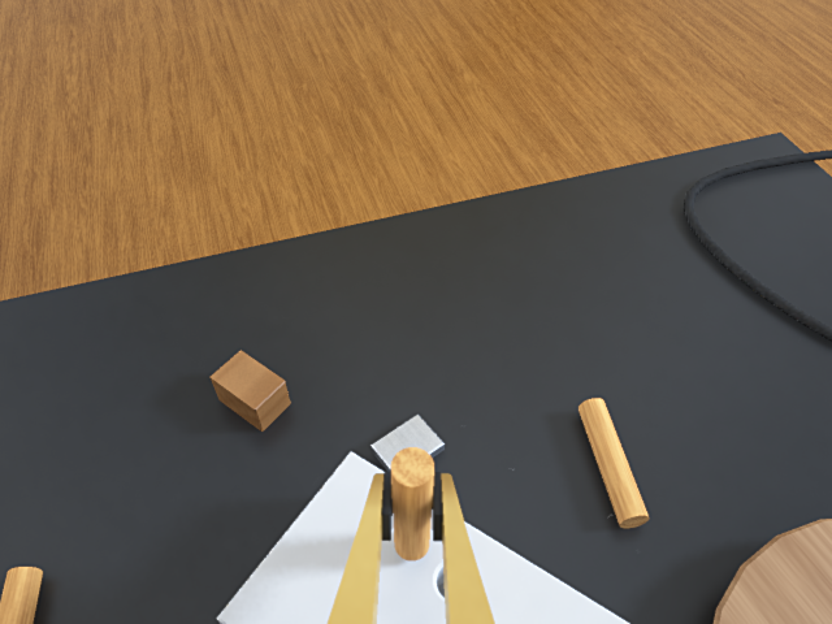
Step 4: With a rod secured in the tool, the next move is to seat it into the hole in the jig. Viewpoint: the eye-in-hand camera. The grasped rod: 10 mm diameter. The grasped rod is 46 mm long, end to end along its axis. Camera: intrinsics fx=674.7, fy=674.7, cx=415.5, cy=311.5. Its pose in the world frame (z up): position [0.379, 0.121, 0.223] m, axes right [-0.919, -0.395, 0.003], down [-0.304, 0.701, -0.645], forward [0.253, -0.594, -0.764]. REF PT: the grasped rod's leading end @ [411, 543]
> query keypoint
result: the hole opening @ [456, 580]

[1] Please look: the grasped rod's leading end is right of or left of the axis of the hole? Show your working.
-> Tip at [411, 543], hole at [456, 580]
Gap along the axis ≈ 3.0 mm
Pushed straight in, it lands at [411, 547]
Its miss has a component of 46.2 px left
Scale that way ≈ 3.56 px/mm
Offset = 46.2 / 3.56 = 13.0 mm
Final answer: Left

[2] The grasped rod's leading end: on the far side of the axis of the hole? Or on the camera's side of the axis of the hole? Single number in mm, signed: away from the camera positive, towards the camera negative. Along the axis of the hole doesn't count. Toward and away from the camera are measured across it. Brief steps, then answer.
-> Tip at [411, 543], hole at [456, 580]
Gap along the axis ≈ 3.0 mm
Pushed straight in, it lands at [411, 547]
Its miss has a component of 29.7 px away from the camera
Scale that way ≈ 3.56 px/mm
Offset = 29.7 / 3.56 = 8.3 mm
Final answer: 8.3

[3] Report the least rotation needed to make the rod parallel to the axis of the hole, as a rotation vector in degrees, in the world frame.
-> [0, 0, 0]

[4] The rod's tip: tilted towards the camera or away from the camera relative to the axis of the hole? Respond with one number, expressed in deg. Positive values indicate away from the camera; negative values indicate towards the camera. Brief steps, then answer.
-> Tip at [411, 543]
30 mm back along its center line: [412, 497]
If it were straight, that would be at [411, 497]
The difference has a component of 0.1 px towards the camera
At about 3.79 px/mm, that's 0.1 / 3.79 = 0.0 mm
Its top leans asin(0.0 / 30) = 0° that way
Final answer: 0

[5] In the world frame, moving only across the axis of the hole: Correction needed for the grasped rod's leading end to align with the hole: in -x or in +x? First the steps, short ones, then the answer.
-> Move right ≈ 13.0 mm, along [-0.95, -0.32, 0.00]
Move away from the camera ≈ -8.3 mm, along [0.32, -0.95, 0.00]
x: 13.0 × -0.95 + -8.3 × 0.32 = -15.0 mm
Final answer: -x

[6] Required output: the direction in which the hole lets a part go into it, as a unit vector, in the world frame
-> [0.00, 0.00, -1.00]

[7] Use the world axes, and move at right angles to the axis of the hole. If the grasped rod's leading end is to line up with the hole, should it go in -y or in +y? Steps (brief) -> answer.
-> Move right ≈ 13.0 mm, along [-0.95, -0.32, 0.00]
Move away from the camera ≈ -8.3 mm, along [0.32, -0.95, 0.00]
y: 13.0 × -0.32 + -8.3 × -0.95 = 3.7 mm
Final answer: +y

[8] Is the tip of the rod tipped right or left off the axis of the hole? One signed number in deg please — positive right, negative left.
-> 0

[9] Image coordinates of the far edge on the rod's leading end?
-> [413, 526]

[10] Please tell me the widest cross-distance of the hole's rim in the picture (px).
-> 41 px

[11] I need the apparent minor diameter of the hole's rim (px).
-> 39 px

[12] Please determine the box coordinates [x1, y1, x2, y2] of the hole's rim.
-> [436, 561, 475, 601]

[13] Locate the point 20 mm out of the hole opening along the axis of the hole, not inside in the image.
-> [459, 554]

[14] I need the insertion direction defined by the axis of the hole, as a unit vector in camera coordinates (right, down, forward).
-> [0.00, 0.65, 0.76]

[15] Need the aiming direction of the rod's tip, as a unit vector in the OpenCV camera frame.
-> [-0.01, 0.64, 0.76]
